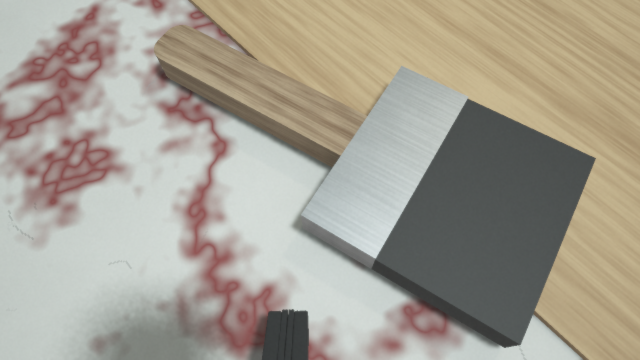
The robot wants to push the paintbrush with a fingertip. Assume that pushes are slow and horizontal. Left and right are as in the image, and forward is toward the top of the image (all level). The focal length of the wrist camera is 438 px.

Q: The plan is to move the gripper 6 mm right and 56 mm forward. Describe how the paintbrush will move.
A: It slides, and turns clockwise by about 25° (seen from above).

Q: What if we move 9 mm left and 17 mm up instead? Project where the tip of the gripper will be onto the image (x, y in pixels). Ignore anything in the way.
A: (249, 313)

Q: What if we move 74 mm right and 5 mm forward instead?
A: (542, 302)
